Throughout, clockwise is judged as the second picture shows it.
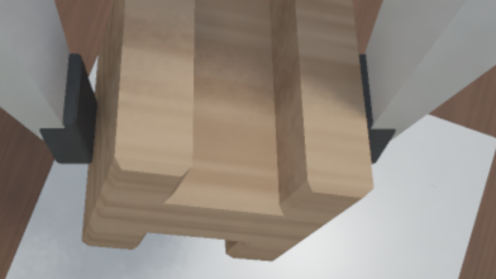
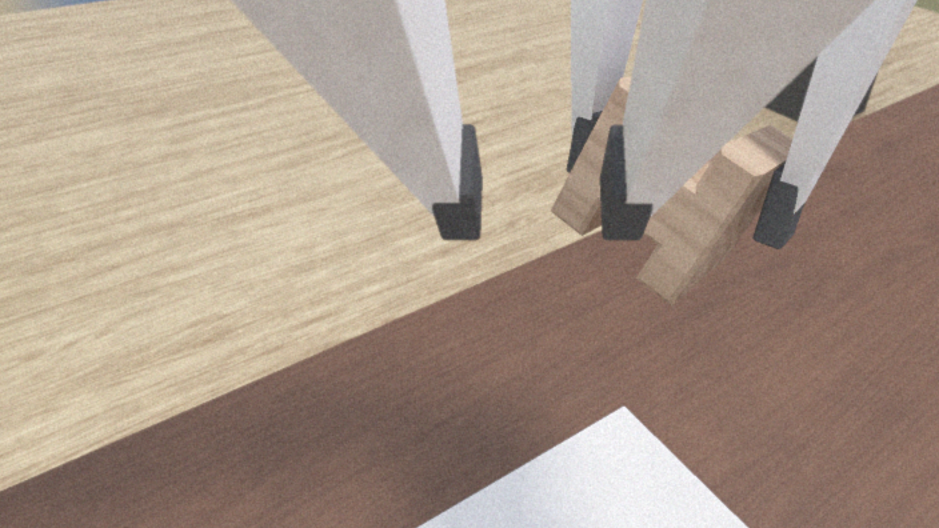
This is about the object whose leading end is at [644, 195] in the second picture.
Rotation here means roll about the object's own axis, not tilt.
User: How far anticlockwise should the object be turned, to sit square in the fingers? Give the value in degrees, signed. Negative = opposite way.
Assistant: 16.5
